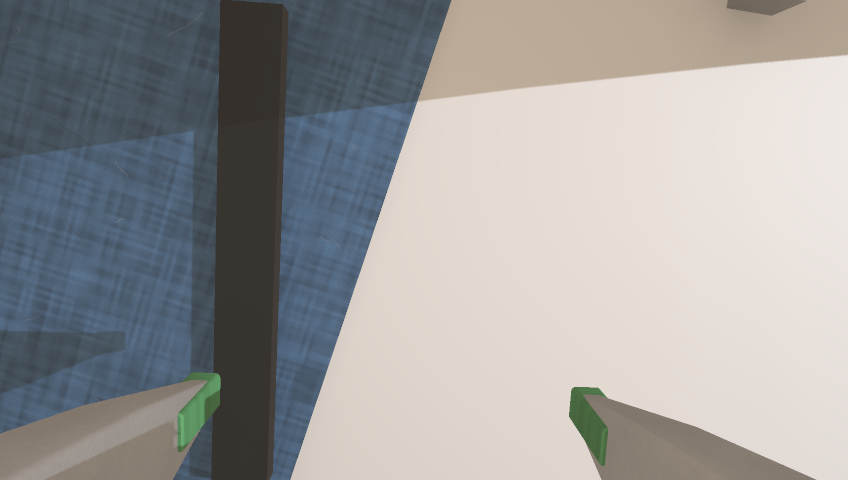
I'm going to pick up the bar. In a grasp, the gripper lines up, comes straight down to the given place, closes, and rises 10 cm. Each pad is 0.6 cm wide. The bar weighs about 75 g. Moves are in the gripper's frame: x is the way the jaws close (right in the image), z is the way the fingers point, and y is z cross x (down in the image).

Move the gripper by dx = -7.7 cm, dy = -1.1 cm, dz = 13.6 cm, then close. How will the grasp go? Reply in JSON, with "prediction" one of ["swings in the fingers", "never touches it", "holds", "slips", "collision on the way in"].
{"prediction": "holds"}
